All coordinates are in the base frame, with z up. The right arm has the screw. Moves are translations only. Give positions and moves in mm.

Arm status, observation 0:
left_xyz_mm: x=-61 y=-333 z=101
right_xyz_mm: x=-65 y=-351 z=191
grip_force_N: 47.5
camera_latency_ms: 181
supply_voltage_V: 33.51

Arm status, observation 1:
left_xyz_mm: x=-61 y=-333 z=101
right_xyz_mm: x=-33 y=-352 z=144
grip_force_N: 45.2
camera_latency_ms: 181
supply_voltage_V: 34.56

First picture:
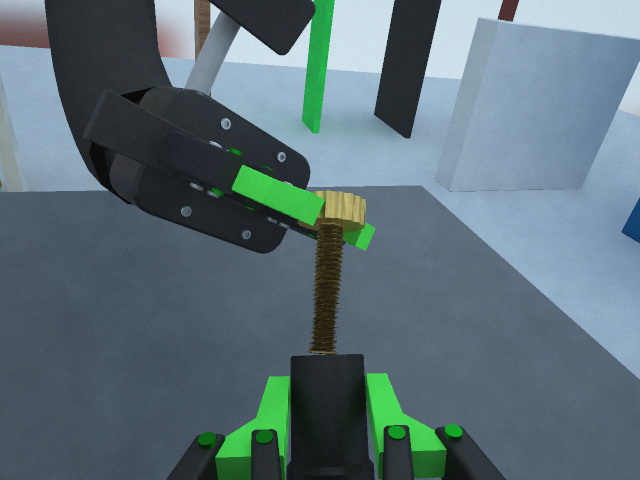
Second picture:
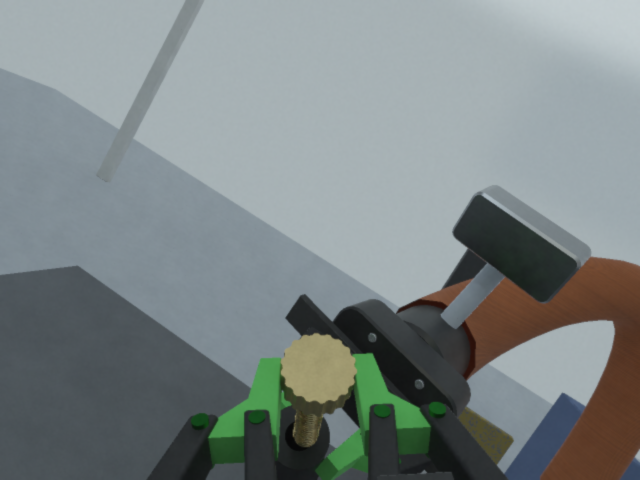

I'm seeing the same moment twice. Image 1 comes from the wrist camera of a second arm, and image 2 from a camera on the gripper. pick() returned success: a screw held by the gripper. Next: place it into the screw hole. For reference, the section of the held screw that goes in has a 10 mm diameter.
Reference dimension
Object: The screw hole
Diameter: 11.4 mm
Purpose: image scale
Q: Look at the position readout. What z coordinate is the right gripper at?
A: 144 mm
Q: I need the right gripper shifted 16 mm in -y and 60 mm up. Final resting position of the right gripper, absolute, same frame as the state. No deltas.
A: x=-33 y=-368 z=204
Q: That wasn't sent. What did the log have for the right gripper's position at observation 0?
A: x=-65 y=-351 z=191
